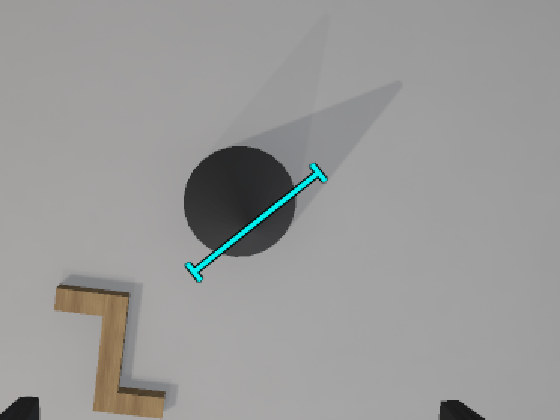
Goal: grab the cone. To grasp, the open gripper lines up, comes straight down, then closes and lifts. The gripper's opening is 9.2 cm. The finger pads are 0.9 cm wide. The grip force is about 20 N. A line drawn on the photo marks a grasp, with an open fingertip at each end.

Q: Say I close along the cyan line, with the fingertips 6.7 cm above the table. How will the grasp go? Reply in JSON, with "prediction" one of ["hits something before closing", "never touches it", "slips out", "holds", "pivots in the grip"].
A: {"prediction": "holds"}
